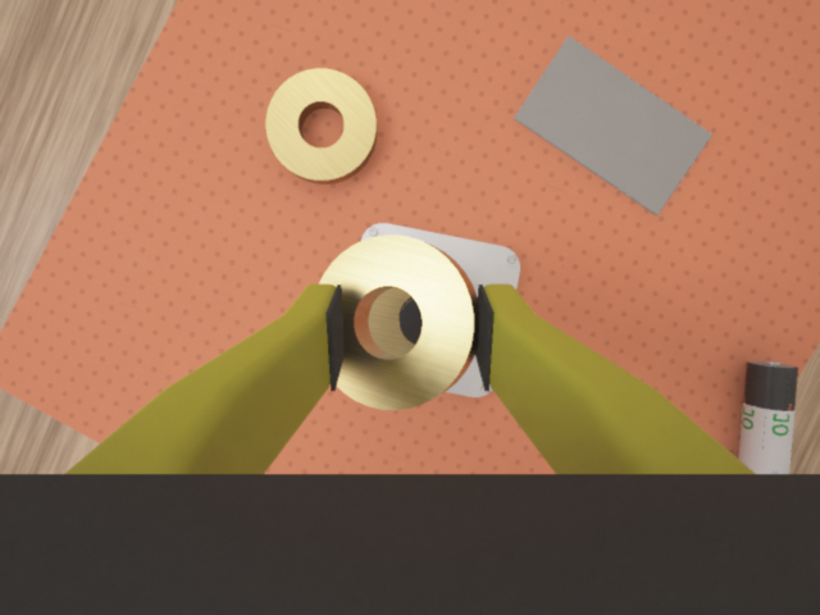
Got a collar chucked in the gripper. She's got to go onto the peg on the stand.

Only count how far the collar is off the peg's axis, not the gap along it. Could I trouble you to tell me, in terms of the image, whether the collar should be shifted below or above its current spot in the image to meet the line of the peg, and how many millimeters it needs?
Below, 4.0 mm
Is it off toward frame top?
Yes
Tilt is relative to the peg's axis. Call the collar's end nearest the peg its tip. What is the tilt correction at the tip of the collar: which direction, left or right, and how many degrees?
Left, 20°
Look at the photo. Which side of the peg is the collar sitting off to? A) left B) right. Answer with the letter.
A
